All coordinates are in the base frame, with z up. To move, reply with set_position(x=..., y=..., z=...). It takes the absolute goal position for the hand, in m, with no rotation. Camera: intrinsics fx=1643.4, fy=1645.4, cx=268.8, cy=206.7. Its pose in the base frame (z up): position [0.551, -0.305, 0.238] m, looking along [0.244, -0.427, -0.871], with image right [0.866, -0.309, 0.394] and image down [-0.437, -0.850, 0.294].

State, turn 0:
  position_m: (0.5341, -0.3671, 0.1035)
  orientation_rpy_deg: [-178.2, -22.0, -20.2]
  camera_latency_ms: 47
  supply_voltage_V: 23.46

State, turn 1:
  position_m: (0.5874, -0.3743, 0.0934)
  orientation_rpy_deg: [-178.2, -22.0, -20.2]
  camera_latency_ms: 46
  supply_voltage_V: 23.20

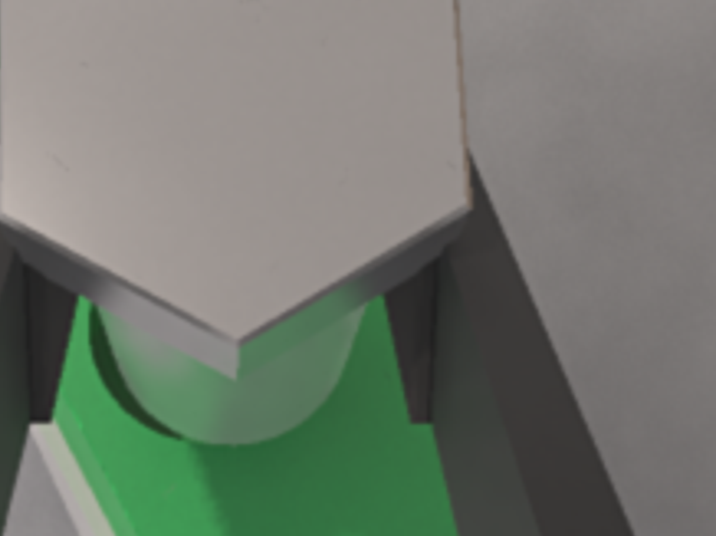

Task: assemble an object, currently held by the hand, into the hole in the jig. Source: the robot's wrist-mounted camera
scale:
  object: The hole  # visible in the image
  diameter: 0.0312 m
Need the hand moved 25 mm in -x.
set_position(x=0.5624, y=-0.3743, z=0.0934)

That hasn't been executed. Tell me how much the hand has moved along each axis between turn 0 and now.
(0.0533, -0.0072, -0.0101)

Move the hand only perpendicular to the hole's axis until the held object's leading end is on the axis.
set_position(x=0.5861, y=-0.3720, z=0.0915)
